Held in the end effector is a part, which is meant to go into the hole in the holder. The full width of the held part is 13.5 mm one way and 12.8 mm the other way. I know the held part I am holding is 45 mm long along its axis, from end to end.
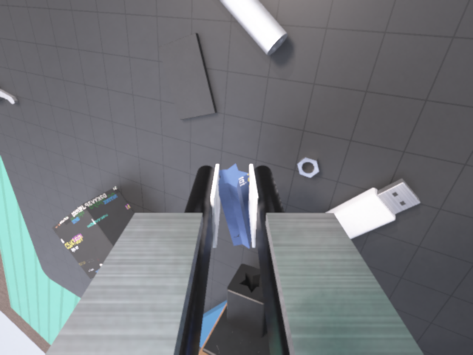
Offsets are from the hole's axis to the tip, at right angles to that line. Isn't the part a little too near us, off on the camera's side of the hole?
No
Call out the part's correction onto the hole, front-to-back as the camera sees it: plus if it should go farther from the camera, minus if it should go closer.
-3.1 mm
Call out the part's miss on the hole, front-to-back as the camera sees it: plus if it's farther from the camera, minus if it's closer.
+3.1 mm
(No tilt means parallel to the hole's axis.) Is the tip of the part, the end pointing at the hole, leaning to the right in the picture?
Yes
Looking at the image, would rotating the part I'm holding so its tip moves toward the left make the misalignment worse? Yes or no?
No
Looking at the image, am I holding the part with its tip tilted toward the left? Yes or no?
No
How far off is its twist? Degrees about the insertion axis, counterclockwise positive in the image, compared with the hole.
+25
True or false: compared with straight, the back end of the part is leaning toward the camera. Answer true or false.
true
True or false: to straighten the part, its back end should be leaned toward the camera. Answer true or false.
false
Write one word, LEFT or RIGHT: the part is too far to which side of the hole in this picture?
LEFT
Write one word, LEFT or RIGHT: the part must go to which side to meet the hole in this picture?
RIGHT
